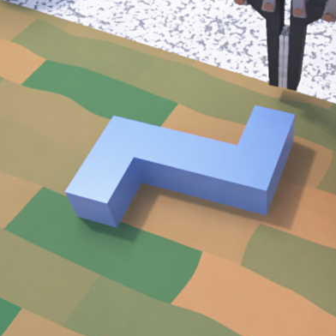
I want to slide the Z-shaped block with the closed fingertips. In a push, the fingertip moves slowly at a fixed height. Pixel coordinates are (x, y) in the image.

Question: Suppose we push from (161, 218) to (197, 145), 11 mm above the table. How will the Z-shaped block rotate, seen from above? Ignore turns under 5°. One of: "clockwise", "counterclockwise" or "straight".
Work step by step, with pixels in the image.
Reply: In the image, it goes mostly up.
The center of mass is at (188, 164).
The push's line passes through the center of mass.
Pushing up, through the center of mass, slides it with almost no turn.
Answer: straight
